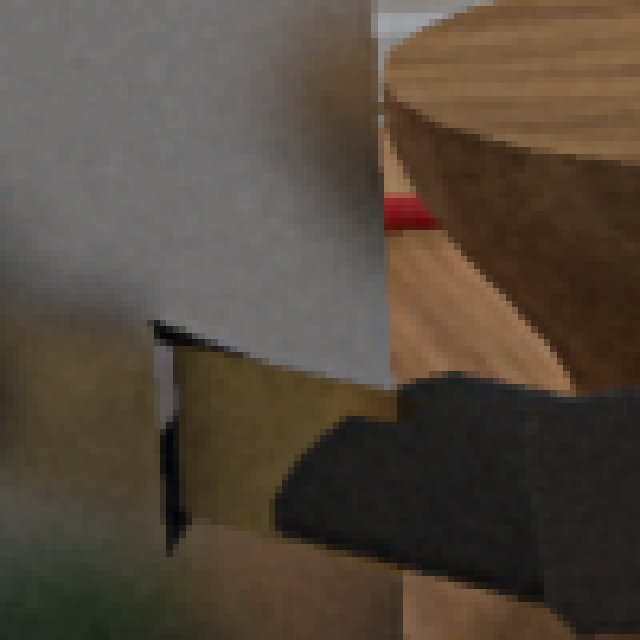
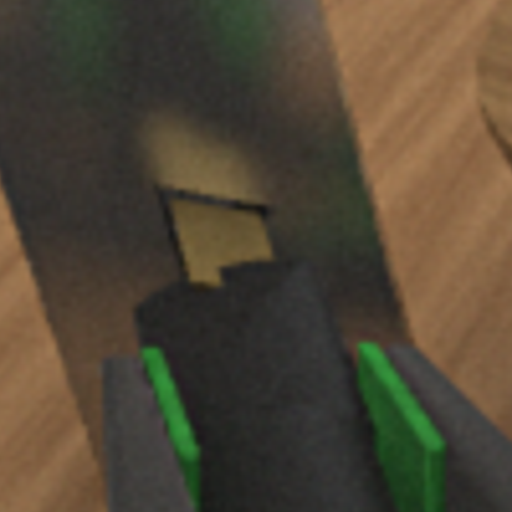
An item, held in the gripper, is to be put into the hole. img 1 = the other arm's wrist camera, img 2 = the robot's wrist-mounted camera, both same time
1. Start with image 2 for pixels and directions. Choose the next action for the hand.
It's lined up and straight, so slide it straight in.
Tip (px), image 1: [208, 412]
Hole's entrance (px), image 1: [205, 416]
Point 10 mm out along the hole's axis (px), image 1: [357, 451]
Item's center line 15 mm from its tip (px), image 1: [440, 467]
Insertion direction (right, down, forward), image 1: [-0.80, -0.08, 0.59]
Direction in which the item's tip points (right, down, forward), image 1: [-0.80, -0.09, 0.59]
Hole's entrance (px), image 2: [206, 227]
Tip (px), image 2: [206, 226]
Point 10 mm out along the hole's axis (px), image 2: [222, 284]
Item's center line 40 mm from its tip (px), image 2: [281, 496]
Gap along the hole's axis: 0.2 mm
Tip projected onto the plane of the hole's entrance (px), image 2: [206, 225]
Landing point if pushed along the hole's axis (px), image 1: [205, 411]
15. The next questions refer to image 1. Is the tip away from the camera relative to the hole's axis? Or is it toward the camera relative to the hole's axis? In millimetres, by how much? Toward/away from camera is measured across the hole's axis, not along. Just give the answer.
Toward, 0.1 mm
